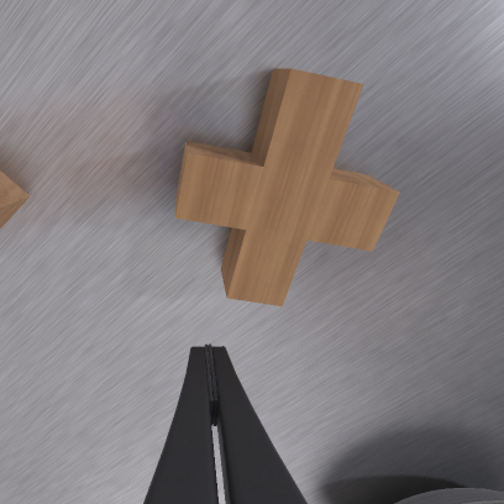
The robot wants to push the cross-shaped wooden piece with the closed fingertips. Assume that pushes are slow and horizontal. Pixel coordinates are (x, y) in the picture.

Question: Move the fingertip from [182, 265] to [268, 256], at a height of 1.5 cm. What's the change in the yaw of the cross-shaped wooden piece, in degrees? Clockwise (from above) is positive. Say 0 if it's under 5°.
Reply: -25

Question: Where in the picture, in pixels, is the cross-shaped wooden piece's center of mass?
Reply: [278, 195]

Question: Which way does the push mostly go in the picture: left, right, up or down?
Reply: right
